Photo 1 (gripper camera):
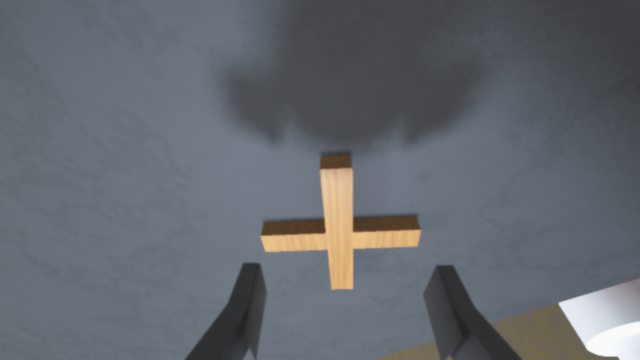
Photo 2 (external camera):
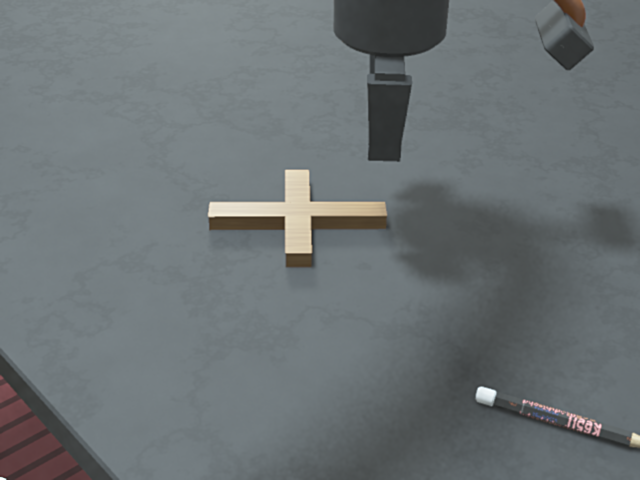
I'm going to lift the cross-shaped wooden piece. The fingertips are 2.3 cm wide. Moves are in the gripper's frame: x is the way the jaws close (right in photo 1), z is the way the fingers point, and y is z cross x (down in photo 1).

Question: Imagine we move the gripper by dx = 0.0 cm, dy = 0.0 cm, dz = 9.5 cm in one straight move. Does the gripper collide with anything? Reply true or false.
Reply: true

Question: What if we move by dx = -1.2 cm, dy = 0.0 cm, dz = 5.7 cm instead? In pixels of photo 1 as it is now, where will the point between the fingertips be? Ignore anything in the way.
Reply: (318, 187)

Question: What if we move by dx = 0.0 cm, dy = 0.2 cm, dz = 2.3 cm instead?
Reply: (343, 238)

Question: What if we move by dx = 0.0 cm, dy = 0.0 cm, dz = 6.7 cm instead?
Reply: (339, 176)

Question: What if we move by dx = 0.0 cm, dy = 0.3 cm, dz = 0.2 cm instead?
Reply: (345, 279)
